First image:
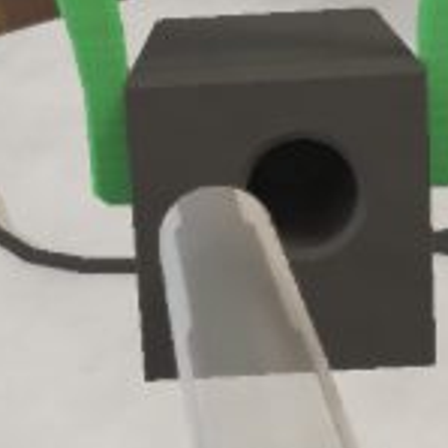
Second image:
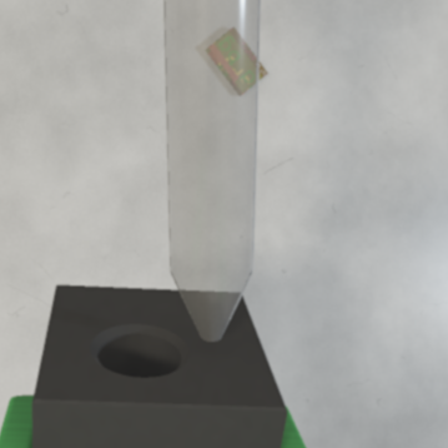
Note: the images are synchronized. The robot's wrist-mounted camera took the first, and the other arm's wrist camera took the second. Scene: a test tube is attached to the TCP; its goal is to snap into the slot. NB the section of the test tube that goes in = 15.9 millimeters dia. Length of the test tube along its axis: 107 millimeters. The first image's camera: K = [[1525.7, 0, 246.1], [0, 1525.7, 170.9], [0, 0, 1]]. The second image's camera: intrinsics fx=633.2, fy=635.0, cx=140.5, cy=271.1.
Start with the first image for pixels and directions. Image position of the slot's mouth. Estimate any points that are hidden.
[302, 196]
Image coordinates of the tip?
[208, 209]
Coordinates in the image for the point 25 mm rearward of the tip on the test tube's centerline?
[223, 267]
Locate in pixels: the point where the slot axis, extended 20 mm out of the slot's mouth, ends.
[308, 228]
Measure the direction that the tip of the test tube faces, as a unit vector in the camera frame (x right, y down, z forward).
[-0.11, -0.28, 0.96]
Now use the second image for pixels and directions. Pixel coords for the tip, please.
[211, 337]
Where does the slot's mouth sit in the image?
[139, 349]
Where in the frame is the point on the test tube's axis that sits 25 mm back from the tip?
[211, 214]
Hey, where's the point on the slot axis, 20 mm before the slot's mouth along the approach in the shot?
[146, 256]
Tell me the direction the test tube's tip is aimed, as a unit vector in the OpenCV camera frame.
[0.04, 0.94, 0.35]
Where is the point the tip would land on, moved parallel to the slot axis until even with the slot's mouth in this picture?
[209, 350]
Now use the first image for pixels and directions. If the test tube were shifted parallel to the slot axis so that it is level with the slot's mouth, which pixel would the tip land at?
[208, 205]
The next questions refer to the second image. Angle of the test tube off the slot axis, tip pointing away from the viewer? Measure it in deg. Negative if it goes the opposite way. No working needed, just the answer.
-4
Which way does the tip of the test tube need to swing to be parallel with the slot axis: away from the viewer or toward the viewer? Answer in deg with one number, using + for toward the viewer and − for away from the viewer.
-4
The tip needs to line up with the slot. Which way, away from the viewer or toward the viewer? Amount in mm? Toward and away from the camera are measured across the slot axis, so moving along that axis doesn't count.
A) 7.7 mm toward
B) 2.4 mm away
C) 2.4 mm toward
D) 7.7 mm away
C
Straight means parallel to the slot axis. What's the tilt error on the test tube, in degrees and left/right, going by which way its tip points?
6° right
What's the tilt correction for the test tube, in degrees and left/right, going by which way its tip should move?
6° left
